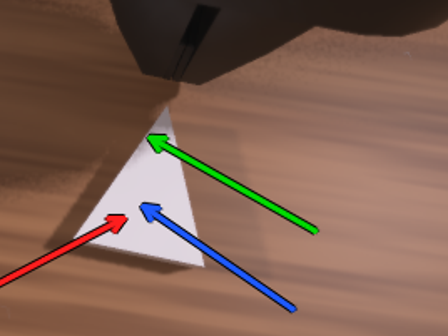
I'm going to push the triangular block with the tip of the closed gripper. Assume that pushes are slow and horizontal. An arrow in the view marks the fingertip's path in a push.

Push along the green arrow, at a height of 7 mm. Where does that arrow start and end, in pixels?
From [315, 230] to [150, 137]

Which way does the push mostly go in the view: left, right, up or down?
left

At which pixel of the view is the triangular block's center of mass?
[145, 205]

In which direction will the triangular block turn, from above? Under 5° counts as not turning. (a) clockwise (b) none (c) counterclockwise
c
